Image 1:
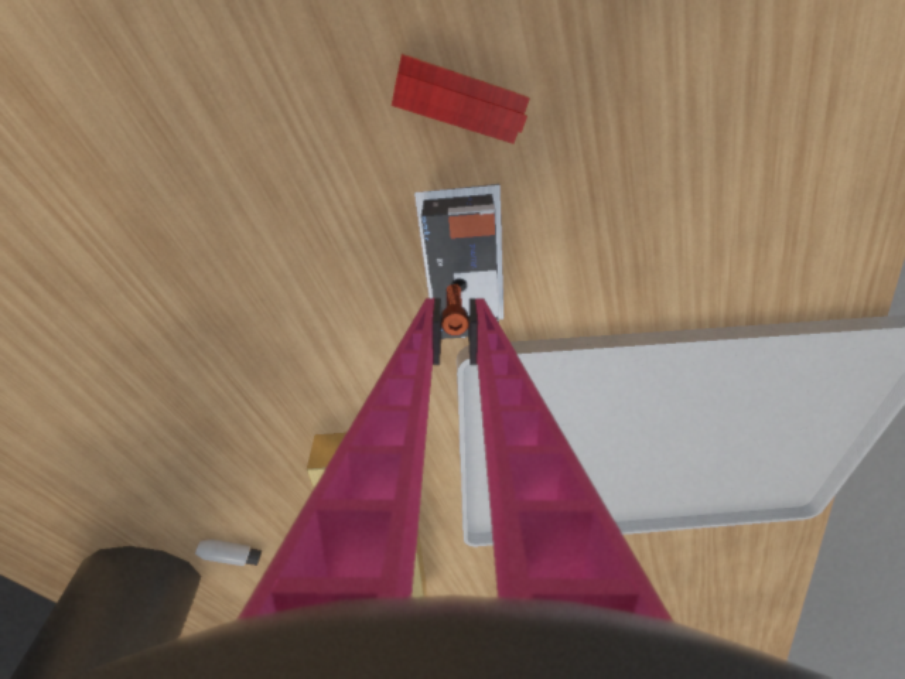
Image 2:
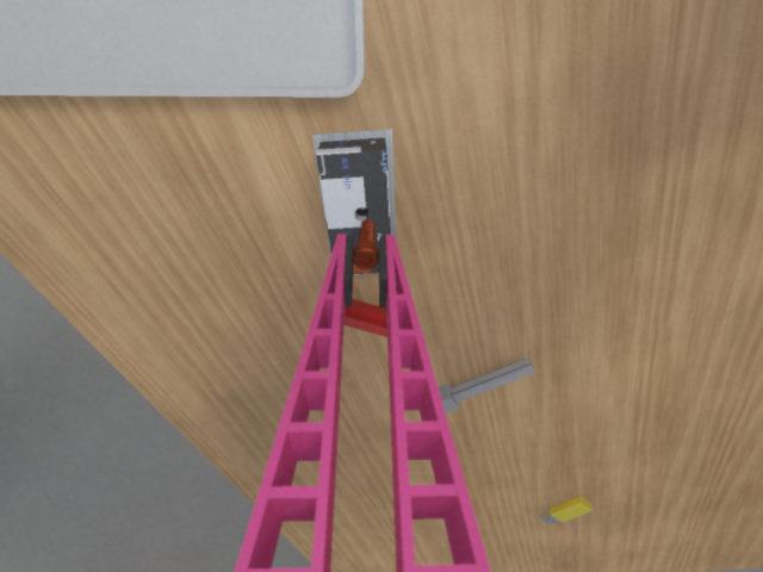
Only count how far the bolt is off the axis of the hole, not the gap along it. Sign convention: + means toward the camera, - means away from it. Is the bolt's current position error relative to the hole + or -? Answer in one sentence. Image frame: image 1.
The error is +.

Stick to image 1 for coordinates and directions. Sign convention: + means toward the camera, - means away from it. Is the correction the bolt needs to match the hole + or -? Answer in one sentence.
The correction is -.

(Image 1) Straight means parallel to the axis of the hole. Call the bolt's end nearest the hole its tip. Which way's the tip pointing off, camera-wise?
Away from the camera.

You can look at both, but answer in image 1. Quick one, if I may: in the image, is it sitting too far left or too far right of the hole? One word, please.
left

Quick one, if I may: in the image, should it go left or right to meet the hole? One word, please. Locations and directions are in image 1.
right

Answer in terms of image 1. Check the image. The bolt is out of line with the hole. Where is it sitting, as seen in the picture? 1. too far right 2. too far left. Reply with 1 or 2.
2
